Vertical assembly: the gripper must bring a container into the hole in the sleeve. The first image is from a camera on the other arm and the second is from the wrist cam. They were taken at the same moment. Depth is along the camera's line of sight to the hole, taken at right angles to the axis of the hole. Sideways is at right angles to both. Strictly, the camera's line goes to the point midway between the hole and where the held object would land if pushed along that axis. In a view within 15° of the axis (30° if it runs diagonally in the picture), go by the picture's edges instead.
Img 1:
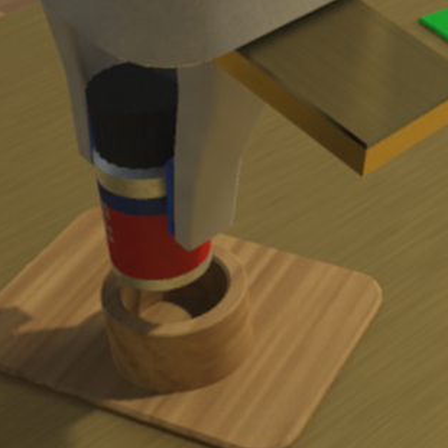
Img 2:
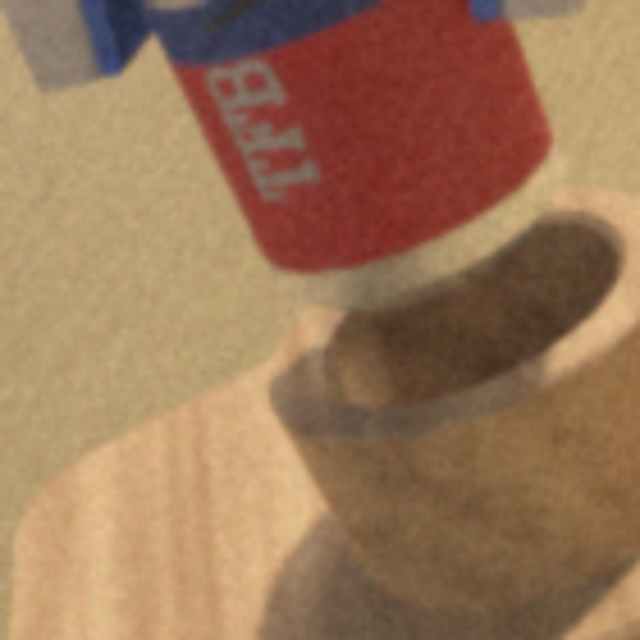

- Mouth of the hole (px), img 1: (173, 284)
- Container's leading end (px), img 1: (162, 265)
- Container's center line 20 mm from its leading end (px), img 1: (152, 188)
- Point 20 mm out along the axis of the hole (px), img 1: (162, 210)
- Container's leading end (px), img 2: (426, 241)
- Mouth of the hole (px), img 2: (464, 300)
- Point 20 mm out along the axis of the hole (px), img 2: (363, 71)
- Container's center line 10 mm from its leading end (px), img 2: (377, 122)
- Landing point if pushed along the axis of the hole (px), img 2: (459, 315)
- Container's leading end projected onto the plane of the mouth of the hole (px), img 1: (166, 288)
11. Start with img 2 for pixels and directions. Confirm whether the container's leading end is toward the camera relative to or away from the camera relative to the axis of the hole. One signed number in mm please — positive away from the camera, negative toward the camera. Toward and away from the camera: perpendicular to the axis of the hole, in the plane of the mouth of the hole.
-2
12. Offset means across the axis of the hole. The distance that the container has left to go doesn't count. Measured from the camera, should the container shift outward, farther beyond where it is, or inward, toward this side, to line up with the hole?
Outward
